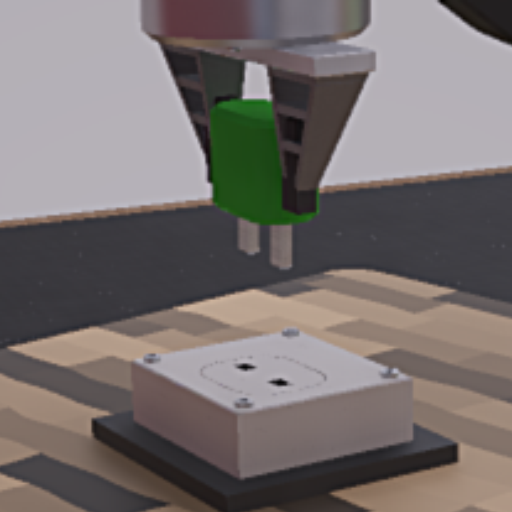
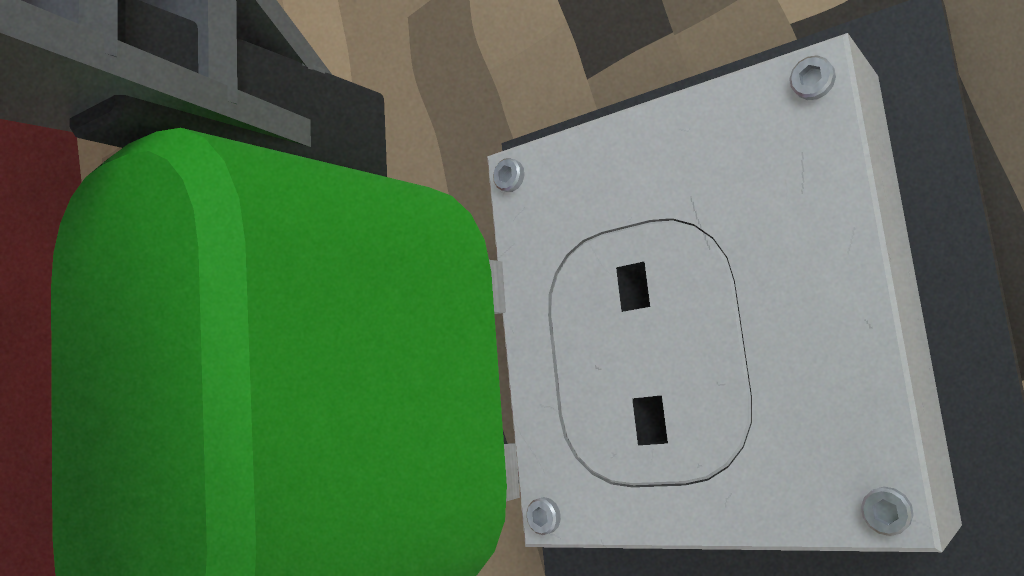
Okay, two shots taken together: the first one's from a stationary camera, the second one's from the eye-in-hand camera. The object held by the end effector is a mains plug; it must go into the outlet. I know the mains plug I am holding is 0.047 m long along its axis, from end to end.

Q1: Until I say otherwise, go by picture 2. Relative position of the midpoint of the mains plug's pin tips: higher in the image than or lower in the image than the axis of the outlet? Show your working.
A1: Tip at (499, 378), outlet at (641, 352)
Gap along the axis ≈ 39.5 mm
Pushed straight in, it lands at (644, 374)
Its miss has a component of 21.8 px down in the image
Scale that way ≈ 6.16 px/mm
Offset = 21.8 / 6.16 = 3.5 mm
Answer: Lower
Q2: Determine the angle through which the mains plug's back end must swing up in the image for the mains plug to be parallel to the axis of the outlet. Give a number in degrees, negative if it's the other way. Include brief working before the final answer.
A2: Tip at (499, 378)
30 mm back along its center line: (306, 391)
If it were straight, that would be at (304, 383)
The difference has a component of 7.9 px down in the image
At about 11.04 px/mm, that's 7.9 / 11.04 = 0.7 mm
Its back end leans asin(0.7 / 30) = 1° that way, so its tip points up in the image
Answer: 1
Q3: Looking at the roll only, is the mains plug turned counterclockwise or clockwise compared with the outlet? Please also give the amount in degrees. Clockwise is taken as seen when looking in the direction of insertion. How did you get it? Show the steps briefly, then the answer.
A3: Across its tip, its midline runs from (491, 264) to (508, 496)
Matched to the outlet, that would run from (487, 265) to (512, 496)
So it's rolled about 3° clockwise
Answer: Clockwise, 3 degrees
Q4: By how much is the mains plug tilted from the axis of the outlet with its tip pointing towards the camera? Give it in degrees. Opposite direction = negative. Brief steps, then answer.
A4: Tip at (499, 378)
30 mm back along its center line: (306, 391)
If it were straight, that would be at (304, 383)
The difference has a component of 1.9 px towards the camera
At about 7.22 px/mm, that's 1.9 / 7.22 = 0.3 mm
Its back end leans asin(0.3 / 30) = 1° that way, so its tip points away from the camera
Answer: -1
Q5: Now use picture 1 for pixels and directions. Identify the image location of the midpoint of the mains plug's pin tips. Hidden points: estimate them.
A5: (265, 258)
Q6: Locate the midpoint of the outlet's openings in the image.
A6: (262, 374)
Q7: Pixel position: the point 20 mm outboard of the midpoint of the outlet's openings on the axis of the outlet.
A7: (260, 315)
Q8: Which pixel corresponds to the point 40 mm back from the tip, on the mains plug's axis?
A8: (264, 132)
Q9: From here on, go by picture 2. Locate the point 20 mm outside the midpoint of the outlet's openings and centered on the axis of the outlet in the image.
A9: (578, 351)
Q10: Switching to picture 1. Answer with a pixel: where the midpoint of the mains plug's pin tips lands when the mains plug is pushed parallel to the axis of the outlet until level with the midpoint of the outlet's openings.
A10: (268, 377)
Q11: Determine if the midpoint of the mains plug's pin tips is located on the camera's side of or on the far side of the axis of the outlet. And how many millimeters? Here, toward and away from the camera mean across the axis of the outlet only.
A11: Camera's side, 3.0 mm
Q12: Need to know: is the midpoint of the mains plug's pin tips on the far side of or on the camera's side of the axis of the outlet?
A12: Camera's side
